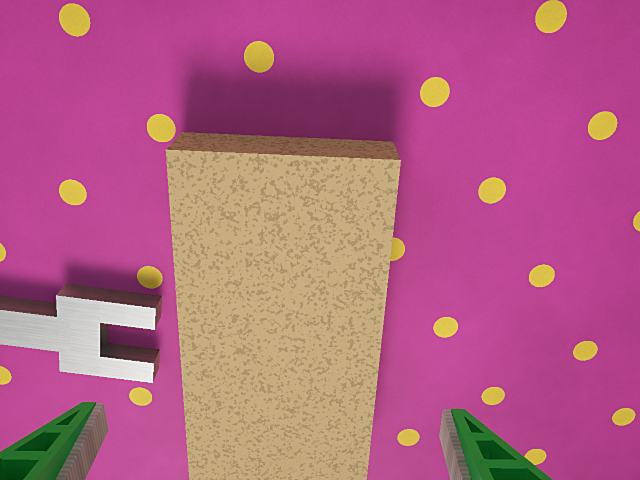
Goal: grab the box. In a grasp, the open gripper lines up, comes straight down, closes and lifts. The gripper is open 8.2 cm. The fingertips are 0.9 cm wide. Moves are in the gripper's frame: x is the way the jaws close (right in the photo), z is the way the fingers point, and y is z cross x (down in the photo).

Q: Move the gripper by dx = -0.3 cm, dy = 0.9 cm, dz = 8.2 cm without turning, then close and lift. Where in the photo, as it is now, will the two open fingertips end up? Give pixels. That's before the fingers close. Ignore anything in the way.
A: (176, 283) and (390, 287)

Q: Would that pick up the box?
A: Yes
